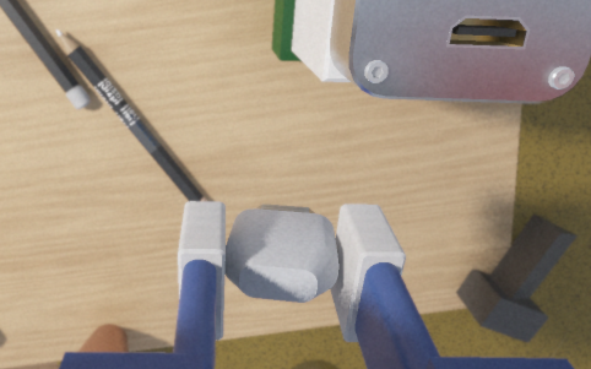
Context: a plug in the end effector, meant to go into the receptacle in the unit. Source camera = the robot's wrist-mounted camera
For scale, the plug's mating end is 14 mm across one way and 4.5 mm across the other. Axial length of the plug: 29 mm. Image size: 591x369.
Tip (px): x=284, y=214
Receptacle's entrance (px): x=489, y=32
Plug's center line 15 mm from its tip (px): x=281, y=245
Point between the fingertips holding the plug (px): x=279, y=245
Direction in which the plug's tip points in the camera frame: [0.15, -0.33, 0.93]
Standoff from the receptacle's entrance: 2.9 mm
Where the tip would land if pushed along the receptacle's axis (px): x=283, y=209
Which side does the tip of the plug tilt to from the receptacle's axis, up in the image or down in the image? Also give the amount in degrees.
3° down
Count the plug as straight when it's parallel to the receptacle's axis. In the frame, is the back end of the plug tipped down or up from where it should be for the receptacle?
up
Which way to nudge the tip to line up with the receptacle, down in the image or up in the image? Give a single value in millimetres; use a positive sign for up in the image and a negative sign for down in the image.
+37.1
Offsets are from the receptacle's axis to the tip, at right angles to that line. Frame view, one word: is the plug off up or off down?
down
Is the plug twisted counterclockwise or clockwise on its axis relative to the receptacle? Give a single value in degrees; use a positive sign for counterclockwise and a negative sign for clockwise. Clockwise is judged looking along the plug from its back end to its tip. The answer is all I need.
+1
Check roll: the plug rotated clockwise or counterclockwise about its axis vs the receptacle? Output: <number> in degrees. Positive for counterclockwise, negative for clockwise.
+1
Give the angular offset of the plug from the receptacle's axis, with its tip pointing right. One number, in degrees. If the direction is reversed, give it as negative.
+9
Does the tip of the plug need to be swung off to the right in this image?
No.
